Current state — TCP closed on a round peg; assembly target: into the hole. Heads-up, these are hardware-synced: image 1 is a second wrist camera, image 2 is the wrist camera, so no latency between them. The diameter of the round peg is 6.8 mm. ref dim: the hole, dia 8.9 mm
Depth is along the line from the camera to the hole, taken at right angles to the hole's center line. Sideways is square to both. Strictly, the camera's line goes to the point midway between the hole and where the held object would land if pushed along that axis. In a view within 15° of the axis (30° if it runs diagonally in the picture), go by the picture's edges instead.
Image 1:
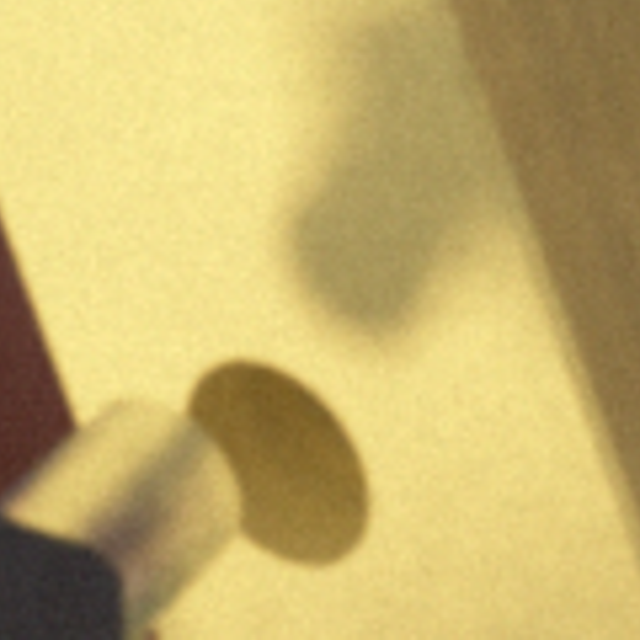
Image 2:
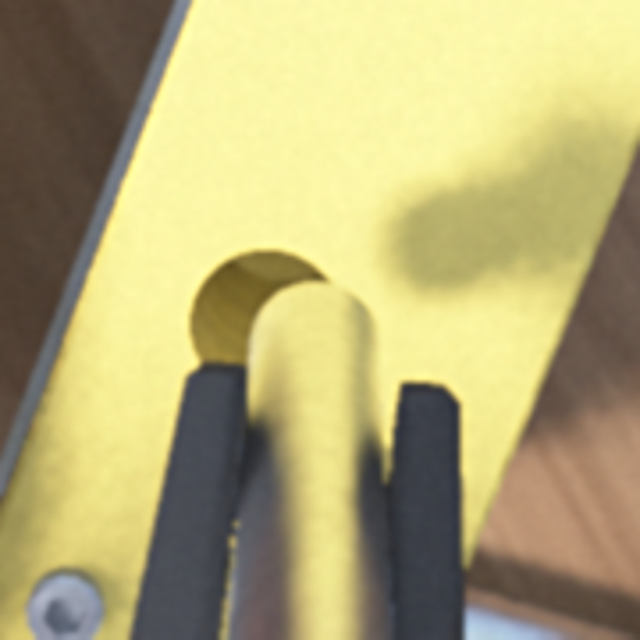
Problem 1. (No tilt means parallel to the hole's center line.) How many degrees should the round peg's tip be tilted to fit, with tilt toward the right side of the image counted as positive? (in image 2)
2°
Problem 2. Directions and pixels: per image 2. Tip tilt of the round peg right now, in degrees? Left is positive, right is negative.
+2°
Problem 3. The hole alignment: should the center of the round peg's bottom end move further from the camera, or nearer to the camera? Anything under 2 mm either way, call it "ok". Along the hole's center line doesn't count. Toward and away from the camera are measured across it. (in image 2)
Further
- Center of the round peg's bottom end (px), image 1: [174, 470]
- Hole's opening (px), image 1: [275, 463]
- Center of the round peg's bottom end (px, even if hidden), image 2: [315, 337]
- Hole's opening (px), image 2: [267, 324]
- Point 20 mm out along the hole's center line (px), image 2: [236, 512]
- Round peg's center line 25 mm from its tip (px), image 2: [310, 621]
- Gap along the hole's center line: 7.2 mm
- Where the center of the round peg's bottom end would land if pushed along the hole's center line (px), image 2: [322, 279]
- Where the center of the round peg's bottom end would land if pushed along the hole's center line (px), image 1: [282, 377]
